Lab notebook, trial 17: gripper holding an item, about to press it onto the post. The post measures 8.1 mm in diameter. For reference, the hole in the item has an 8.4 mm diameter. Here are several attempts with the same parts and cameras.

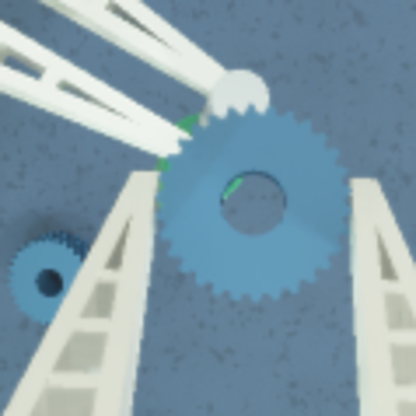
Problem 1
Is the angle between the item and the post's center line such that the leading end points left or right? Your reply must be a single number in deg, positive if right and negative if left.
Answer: 6
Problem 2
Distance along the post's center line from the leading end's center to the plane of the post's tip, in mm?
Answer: Can't tell exactly from nearly end-on: probably 0 to 11 mm. A side view would help.

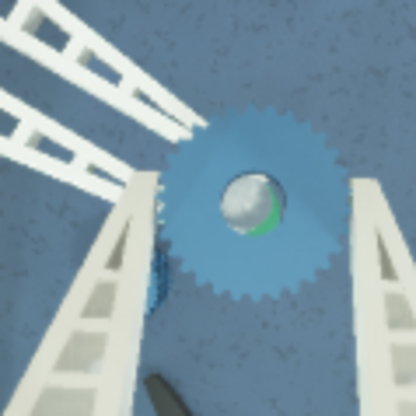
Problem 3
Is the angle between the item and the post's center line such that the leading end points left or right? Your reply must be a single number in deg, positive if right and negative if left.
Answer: 1
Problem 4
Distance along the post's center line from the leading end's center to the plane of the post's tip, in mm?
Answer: Can't tell exactly from nearly end-on: probably 3 to 27 mm. A side view would help.

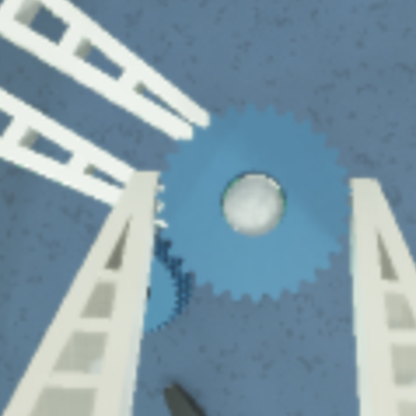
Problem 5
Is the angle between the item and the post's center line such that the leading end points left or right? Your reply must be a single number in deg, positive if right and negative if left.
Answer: 0
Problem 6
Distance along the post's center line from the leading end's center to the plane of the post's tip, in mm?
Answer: Can't tell exactly from nearly end-on: probably 0 to 6 mm. A side view would help.

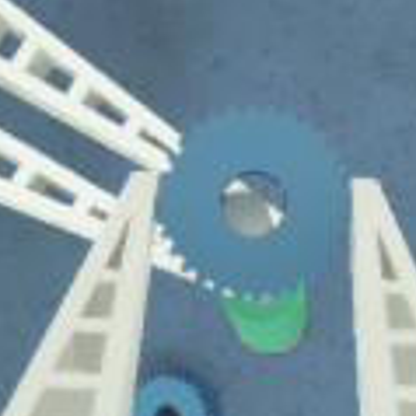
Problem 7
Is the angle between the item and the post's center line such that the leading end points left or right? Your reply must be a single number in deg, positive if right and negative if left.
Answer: -3
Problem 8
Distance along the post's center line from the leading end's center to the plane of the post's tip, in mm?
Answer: Can't tell exactly from nearly end-on: probably 0 to 11 mm. A side view would help.

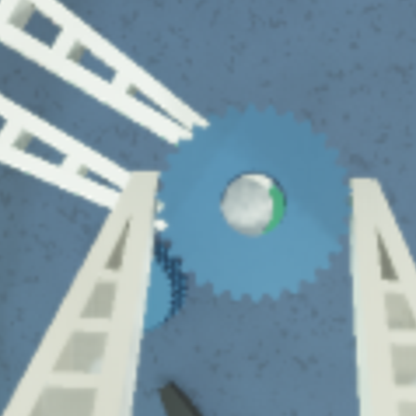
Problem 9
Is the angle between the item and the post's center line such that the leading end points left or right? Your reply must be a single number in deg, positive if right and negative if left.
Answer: 0
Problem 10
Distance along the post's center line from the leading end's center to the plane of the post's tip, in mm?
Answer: Can't tell exactly from nearly end-on: probably 0 to 8 mm. A side view would help.

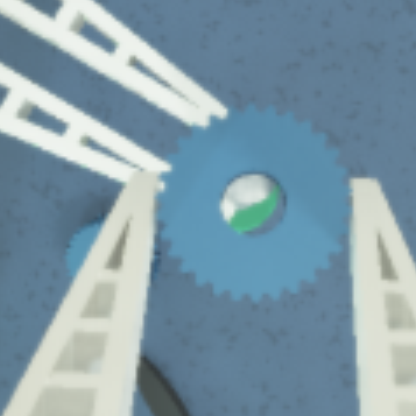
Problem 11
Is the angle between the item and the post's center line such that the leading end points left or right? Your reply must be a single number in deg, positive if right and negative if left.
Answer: 2
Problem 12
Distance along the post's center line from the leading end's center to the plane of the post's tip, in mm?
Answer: Can't tell exactly from nearly end-on: probably 0 to 15 mm. A side view would help.
